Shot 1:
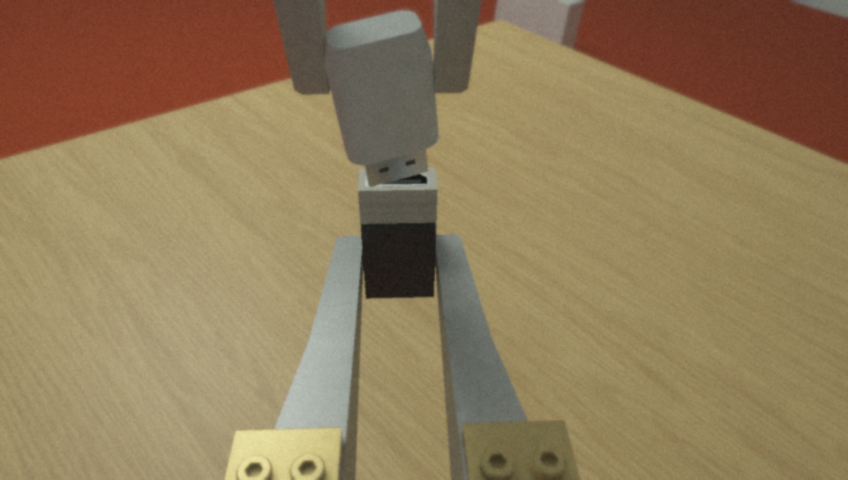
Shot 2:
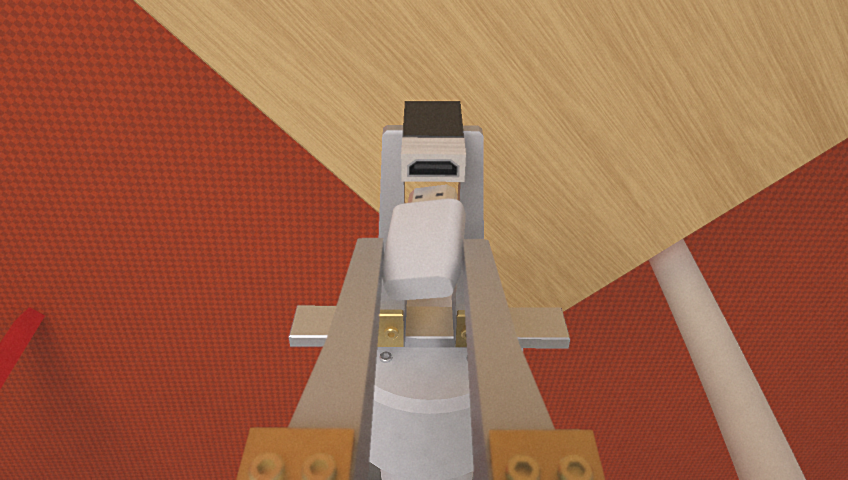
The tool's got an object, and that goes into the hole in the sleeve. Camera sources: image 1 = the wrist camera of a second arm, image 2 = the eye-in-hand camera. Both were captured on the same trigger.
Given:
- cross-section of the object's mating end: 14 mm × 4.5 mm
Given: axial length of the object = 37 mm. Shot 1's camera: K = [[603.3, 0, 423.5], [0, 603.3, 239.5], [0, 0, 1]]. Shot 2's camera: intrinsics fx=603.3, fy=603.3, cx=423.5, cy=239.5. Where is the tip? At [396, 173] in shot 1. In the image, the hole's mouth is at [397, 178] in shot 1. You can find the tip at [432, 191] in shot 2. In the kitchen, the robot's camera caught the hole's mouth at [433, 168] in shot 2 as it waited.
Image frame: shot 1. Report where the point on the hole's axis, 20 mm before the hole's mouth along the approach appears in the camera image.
[396, 103]

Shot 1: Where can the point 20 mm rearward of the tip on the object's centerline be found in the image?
[385, 103]

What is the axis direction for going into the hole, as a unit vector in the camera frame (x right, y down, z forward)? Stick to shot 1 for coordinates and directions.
[-0.01, 0.77, 0.64]

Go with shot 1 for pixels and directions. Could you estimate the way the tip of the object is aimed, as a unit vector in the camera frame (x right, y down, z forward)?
[0.08, 0.65, 0.76]

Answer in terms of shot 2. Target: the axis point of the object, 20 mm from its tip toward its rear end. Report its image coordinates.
[425, 240]

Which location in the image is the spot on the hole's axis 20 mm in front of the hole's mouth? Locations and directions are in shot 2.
[433, 206]

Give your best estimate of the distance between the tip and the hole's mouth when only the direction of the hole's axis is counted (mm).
4.9

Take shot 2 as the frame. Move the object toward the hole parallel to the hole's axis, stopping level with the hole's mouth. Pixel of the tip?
[432, 182]

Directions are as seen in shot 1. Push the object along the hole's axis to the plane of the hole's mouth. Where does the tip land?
[397, 191]

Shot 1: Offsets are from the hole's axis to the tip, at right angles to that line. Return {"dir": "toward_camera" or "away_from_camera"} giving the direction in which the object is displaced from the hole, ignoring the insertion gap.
{"dir": "toward_camera"}

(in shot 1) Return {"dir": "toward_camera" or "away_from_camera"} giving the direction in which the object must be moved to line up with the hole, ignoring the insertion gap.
{"dir": "away_from_camera"}

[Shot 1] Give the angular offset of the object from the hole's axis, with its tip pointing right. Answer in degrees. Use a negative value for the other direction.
6

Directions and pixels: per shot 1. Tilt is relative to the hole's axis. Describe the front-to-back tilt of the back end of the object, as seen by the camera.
Leaning toward the camera

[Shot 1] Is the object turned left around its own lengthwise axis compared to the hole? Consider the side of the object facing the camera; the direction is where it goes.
no

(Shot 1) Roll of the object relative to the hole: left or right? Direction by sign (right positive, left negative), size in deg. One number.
14
